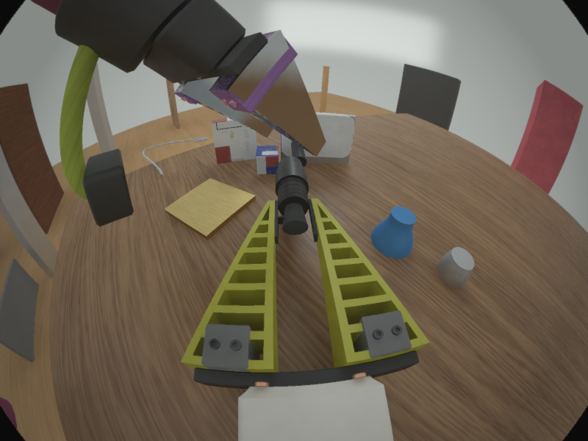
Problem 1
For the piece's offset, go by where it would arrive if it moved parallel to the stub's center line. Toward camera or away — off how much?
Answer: 8.7 mm toward the camera.
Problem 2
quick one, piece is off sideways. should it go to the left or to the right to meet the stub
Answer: to the right
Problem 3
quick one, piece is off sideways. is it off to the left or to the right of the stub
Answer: to the left
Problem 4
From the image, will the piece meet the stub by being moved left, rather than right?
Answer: No
